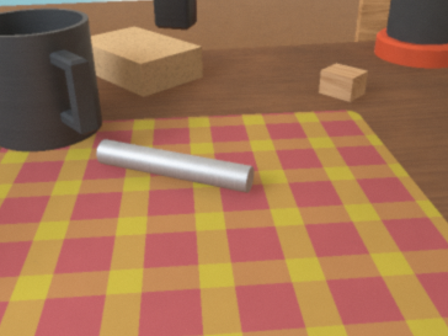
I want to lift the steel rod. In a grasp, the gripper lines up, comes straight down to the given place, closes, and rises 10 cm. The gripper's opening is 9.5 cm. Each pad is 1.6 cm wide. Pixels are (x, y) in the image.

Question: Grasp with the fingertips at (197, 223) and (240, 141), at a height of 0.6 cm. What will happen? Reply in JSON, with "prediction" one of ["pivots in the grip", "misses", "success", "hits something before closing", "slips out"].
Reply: {"prediction": "success"}
